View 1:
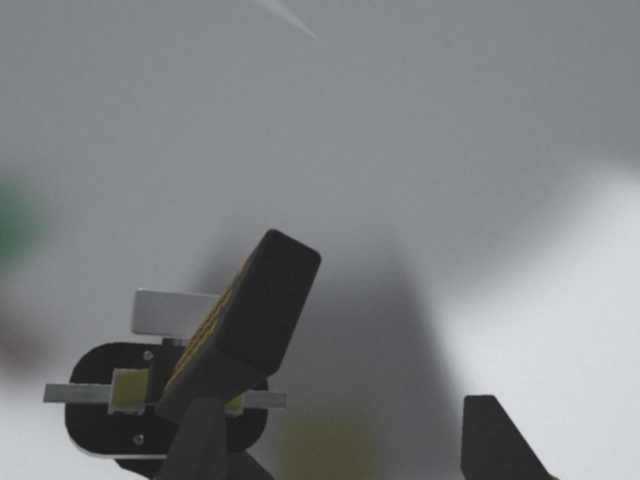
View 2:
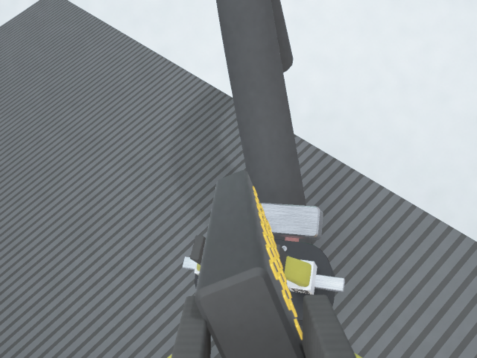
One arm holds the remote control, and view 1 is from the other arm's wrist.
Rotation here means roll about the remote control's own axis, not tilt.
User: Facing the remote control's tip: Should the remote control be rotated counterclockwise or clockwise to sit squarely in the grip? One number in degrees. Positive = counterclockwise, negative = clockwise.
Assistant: +21.9
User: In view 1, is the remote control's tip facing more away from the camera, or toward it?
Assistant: Toward
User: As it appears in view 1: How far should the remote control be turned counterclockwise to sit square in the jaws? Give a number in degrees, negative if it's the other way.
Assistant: +21.9
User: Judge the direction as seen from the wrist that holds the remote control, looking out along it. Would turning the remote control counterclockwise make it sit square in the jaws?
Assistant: No
